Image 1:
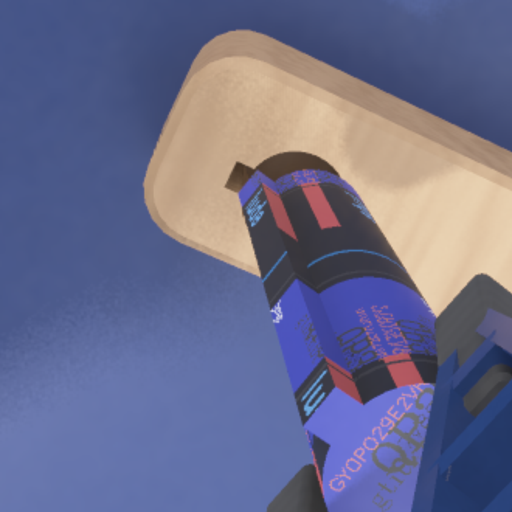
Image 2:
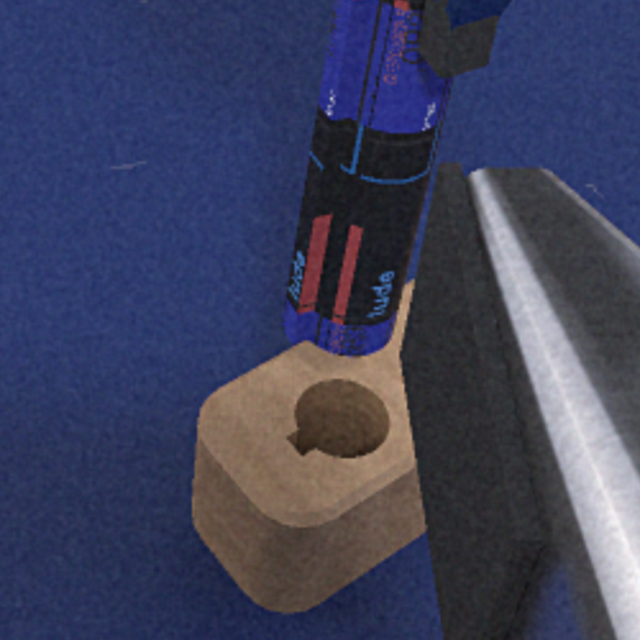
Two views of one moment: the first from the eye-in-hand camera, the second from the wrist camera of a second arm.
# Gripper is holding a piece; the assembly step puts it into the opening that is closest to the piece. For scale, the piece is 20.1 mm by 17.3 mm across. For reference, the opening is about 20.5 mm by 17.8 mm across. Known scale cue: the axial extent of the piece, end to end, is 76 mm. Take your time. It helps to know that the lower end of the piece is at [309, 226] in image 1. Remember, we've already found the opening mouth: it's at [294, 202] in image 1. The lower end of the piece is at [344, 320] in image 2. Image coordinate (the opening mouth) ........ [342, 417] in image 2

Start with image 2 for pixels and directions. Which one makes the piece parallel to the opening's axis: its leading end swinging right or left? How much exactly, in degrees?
Right, 1 degree
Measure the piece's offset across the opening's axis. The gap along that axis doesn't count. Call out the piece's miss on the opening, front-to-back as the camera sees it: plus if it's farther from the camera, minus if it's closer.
+3 mm
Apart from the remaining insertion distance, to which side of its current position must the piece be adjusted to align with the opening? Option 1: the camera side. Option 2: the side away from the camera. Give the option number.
1
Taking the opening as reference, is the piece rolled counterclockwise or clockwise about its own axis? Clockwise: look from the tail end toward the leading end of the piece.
Clockwise
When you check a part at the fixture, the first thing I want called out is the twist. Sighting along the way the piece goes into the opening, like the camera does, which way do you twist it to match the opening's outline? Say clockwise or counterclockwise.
counterclockwise
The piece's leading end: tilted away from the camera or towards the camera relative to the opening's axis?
Towards
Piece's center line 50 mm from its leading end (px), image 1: [368, 359]
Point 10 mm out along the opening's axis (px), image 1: [295, 220]
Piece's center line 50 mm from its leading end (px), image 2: [392, 88]
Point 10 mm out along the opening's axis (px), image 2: [348, 384]
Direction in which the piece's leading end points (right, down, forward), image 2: [-0.07, 0.81, 0.59]
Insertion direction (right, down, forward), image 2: [-0.02, 0.75, 0.66]
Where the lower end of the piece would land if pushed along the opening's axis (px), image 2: [329, 403]
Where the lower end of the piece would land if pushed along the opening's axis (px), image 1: [304, 183]
